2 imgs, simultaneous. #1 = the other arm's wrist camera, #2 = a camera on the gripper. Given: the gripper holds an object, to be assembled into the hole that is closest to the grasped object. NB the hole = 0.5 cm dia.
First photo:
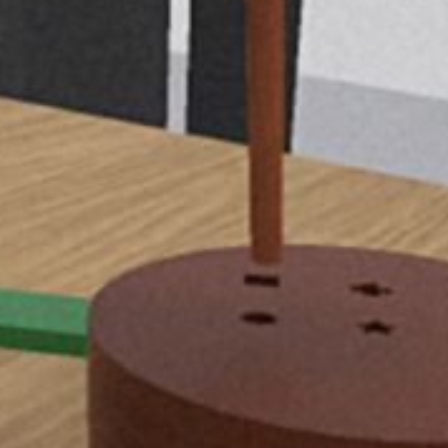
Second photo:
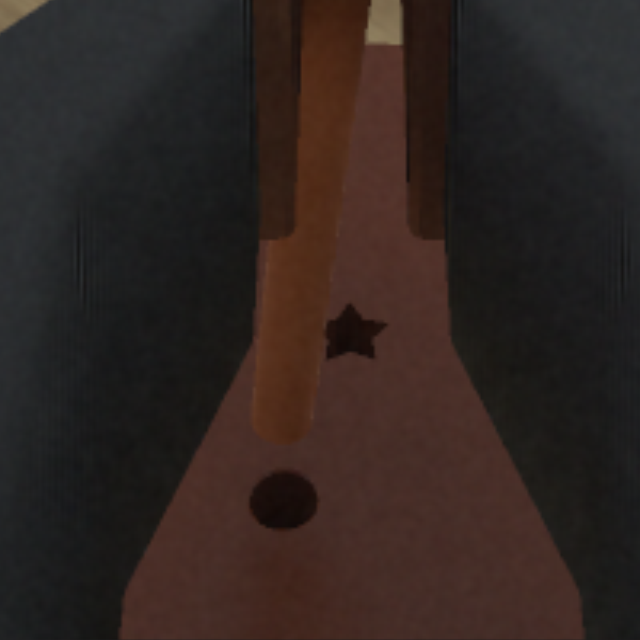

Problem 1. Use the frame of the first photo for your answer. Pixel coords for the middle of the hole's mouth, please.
(258,318)
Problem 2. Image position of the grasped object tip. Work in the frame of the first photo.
(266,258)
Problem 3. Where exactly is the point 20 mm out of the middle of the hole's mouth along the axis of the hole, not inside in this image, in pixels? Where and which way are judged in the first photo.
(269,169)
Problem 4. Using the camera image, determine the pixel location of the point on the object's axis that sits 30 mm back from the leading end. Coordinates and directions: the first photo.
(264,21)
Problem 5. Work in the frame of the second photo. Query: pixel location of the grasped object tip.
(281,417)
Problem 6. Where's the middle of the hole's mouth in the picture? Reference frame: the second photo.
(283,499)
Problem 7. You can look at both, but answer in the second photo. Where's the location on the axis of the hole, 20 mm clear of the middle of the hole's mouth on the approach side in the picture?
(277,306)
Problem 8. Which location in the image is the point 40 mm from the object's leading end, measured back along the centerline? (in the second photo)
(330,14)
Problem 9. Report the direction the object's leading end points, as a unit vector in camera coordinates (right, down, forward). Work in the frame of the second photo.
[-0.09, 0.77, 0.63]
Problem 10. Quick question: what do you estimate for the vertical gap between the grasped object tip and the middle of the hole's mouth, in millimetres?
8.3 mm
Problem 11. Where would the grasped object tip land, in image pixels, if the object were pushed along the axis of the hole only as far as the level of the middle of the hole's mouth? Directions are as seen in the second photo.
(284,493)
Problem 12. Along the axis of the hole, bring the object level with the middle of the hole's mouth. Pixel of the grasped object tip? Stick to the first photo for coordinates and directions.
(262,317)
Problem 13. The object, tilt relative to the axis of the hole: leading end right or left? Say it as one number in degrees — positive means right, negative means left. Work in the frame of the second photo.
-5
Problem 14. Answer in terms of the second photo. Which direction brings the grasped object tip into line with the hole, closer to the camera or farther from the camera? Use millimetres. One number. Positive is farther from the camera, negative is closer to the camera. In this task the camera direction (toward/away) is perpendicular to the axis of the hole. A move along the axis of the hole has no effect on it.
-0.5
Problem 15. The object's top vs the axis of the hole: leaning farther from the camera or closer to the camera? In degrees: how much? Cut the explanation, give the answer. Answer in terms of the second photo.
Closer, 6 degrees
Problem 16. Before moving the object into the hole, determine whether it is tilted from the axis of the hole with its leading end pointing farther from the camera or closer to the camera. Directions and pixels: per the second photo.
Farther
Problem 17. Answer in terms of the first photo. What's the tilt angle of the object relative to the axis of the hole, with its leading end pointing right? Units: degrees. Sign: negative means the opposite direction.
+4
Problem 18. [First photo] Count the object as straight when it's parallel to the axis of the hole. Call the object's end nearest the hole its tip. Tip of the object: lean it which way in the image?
Left
